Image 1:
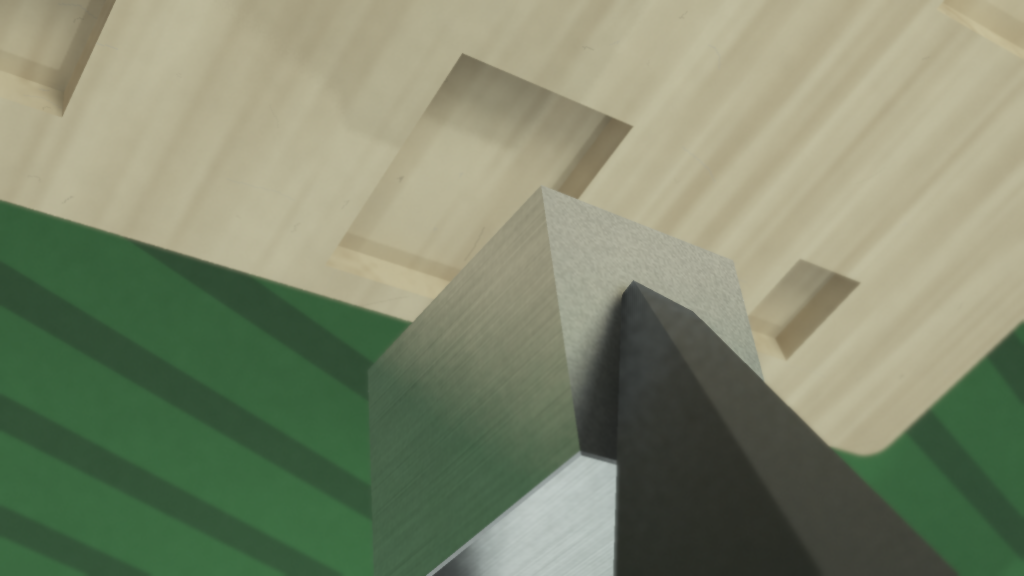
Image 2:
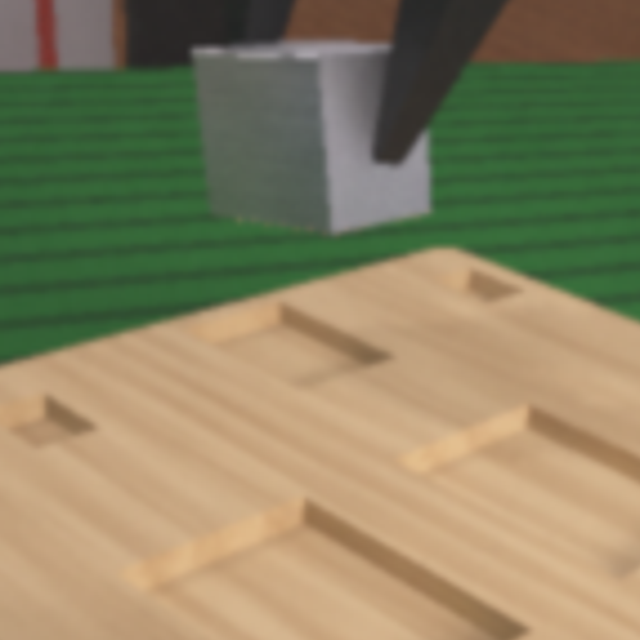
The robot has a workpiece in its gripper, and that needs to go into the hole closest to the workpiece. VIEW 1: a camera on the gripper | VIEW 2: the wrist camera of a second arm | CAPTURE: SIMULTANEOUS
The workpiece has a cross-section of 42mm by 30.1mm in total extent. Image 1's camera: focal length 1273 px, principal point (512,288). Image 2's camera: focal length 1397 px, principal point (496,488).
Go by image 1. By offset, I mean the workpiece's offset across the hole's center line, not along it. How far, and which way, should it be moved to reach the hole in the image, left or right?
4 mm left
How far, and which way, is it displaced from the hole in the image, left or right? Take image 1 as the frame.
4 mm right
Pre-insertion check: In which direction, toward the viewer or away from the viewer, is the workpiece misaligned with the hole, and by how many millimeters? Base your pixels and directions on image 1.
Toward the viewer, 6 mm
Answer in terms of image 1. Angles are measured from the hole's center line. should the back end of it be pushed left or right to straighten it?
right
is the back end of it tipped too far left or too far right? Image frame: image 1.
left
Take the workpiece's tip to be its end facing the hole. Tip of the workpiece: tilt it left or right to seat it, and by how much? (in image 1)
Left by 8°
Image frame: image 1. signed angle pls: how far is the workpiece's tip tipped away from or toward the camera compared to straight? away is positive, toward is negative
-7°
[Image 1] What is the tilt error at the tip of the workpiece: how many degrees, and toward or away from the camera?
7° toward the camera
